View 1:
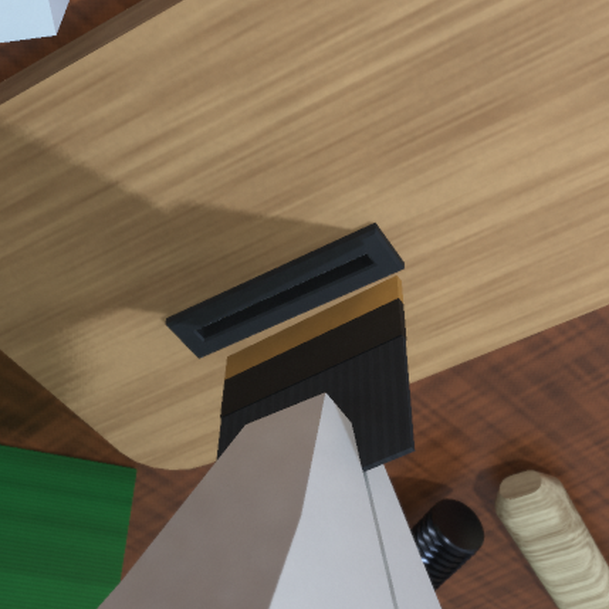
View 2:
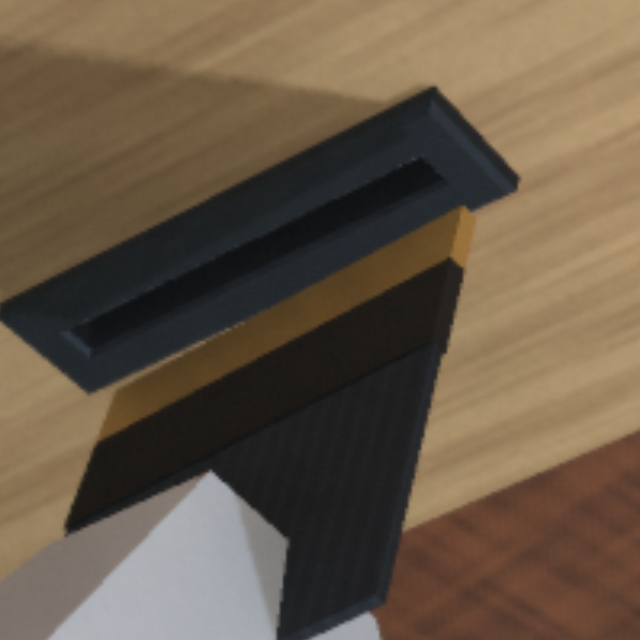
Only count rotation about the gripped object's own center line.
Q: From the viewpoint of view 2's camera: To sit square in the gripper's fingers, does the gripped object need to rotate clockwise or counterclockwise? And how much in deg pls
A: 3° clockwise

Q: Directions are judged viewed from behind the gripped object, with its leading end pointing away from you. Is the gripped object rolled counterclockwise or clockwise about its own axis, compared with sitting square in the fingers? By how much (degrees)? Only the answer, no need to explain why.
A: 3° counterclockwise

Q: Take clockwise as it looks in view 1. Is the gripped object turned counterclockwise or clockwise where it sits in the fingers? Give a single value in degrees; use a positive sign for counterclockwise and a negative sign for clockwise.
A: 3

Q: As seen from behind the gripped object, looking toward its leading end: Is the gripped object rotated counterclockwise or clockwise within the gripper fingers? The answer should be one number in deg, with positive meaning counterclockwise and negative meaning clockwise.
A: 3
